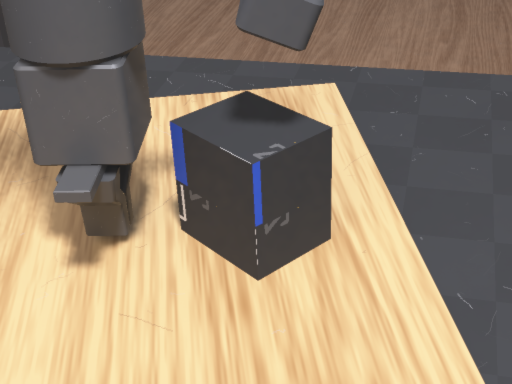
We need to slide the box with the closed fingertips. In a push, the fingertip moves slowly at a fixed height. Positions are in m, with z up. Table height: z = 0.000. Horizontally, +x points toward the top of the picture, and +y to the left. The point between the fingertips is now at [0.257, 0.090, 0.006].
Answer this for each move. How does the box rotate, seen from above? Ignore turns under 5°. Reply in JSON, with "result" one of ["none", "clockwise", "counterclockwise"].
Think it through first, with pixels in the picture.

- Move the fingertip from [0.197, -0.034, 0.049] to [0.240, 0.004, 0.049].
Center of mass: [252, 181]
Path: [369, 209] to [275, 161]
The line of the push goes through the center of mass.
That leaves almost no lever to turn it.
Answer: {"result": "none"}
